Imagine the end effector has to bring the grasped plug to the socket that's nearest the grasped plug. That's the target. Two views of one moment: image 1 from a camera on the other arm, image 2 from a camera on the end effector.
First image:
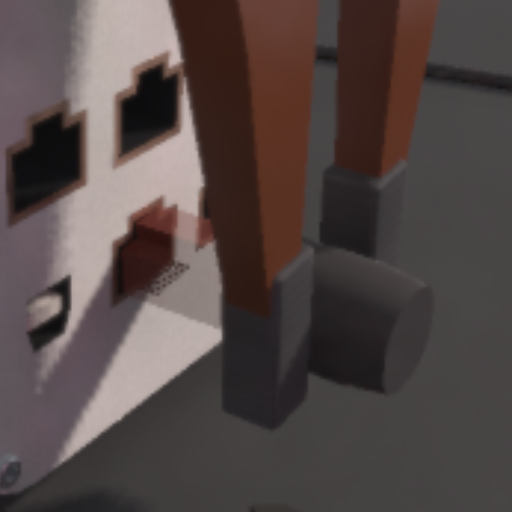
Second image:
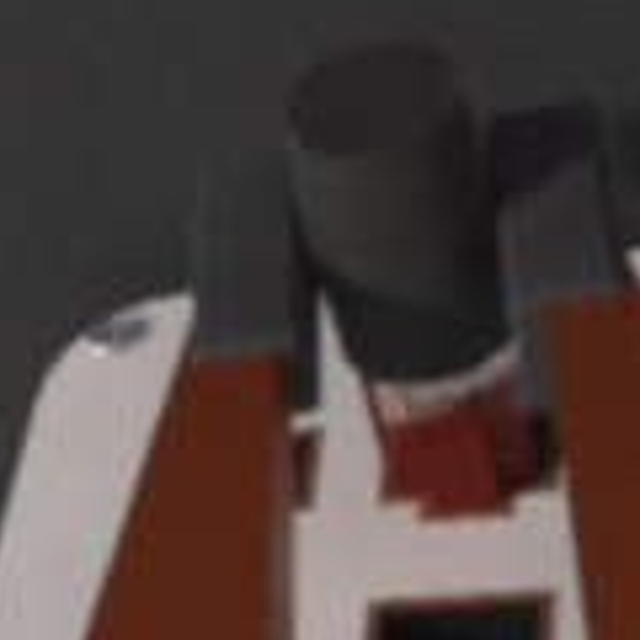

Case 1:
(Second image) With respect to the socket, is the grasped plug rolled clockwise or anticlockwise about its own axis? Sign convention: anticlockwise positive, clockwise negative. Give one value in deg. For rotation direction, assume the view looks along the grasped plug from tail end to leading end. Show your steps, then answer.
Across its leading end, its midline runs from (391, 471) to (535, 448)
Matched to the socket, that would run from (391, 465) to (535, 454)
So it's rolled about 7° anticlockwise
=> 7
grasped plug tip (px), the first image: (147, 250)
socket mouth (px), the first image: (144, 254)
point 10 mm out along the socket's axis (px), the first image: (210, 277)
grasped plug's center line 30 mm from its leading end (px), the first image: (358, 323)
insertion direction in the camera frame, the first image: [-0.81, -0.33, 0.49]
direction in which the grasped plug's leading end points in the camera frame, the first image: [-0.81, -0.33, 0.49]
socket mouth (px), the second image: (469, 456)
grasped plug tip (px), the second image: (463, 459)
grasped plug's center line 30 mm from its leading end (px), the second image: (389, 168)
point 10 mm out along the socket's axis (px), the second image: (447, 366)
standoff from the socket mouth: 0.1 mm
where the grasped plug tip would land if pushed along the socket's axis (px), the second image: (463, 461)
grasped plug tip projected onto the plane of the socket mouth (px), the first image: (146, 249)
